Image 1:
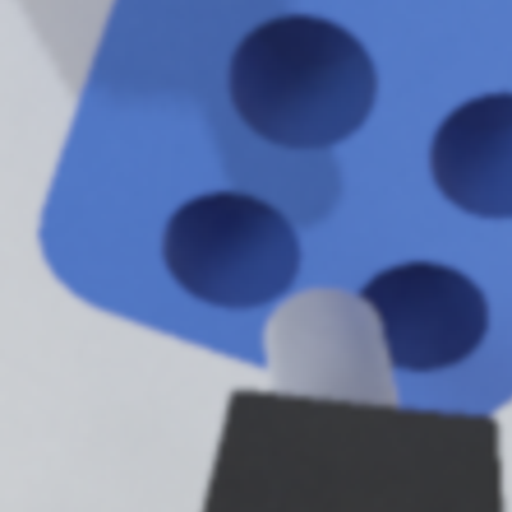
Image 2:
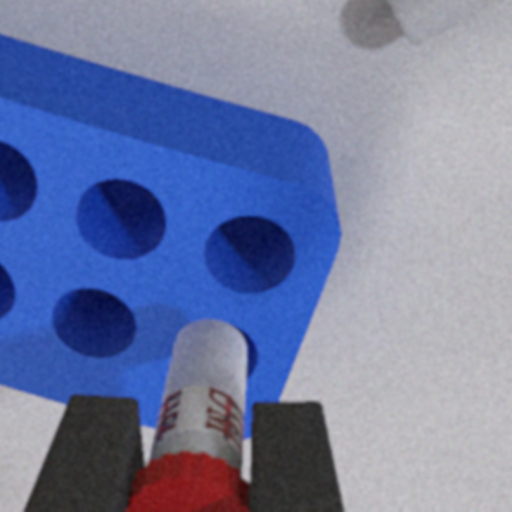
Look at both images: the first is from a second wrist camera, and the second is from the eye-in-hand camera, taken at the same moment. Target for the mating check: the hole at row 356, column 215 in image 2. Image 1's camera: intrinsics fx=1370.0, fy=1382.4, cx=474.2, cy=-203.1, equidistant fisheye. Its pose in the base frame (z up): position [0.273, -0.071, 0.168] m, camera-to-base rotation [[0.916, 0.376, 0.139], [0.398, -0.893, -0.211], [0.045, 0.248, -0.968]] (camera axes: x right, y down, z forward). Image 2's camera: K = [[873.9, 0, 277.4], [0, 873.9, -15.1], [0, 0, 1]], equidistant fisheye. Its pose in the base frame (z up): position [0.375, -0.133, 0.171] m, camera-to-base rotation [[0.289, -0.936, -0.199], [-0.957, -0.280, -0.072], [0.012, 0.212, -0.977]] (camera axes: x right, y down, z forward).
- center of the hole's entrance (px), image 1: [230, 252]
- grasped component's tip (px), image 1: [322, 329]
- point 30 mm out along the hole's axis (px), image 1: [193, 440]
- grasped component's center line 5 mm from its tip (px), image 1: [327, 361]
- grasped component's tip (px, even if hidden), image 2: [210, 348]
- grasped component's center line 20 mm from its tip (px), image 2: [202, 415]
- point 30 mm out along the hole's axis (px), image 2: [205, 476]
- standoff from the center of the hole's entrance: 11.6 mm
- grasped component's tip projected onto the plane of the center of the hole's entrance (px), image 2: [214, 307]
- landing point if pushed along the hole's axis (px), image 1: [328, 263]
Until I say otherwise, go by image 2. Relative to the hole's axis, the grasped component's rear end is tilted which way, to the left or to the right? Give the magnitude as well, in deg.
left, 1°
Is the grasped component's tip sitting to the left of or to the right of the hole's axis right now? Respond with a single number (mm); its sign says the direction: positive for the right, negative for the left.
-0.9
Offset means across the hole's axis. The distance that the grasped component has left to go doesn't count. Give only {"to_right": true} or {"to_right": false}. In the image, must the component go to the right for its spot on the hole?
{"to_right": true}
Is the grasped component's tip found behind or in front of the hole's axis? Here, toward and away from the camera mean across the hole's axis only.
in front
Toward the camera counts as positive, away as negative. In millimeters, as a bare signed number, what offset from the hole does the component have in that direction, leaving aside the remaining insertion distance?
10.1
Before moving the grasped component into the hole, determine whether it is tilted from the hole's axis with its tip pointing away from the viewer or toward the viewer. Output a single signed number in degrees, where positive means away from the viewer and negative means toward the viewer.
9
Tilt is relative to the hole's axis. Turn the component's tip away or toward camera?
toward
